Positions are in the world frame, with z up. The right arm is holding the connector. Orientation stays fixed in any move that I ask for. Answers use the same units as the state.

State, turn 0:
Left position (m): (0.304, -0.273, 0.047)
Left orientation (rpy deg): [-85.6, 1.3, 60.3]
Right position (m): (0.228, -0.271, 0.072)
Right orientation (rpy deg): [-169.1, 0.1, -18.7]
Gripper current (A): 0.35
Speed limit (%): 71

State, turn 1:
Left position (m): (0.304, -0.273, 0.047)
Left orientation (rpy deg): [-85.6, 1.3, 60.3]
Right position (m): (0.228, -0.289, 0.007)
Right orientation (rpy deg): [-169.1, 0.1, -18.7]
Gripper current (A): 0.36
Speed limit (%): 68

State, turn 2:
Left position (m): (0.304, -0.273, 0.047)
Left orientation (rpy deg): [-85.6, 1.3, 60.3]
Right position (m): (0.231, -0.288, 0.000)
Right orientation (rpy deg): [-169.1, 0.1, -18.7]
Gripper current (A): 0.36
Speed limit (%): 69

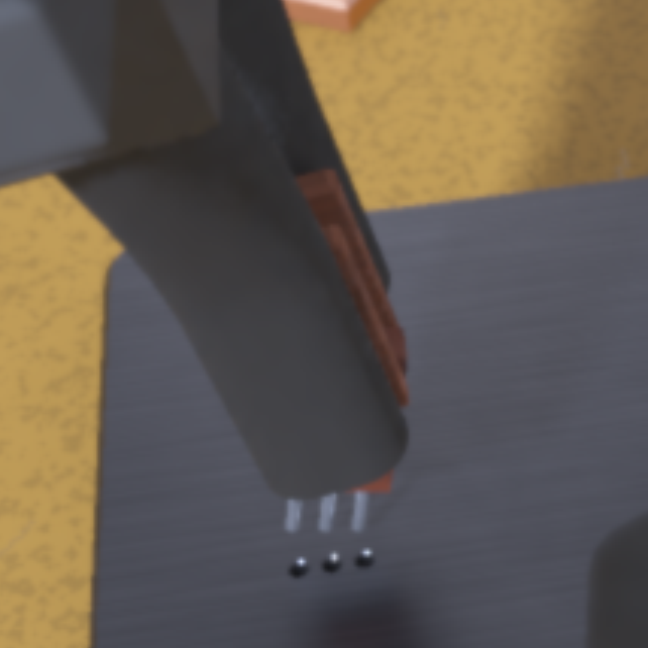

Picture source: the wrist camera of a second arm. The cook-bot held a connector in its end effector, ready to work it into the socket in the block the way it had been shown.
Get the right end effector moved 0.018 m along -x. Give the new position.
(0.213, -0.288, 0.000)

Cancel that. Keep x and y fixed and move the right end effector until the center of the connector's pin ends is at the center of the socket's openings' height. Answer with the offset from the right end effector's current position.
(0.000, 0.000, -0.002)

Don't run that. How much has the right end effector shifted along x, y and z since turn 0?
(0.003, -0.017, -0.072)
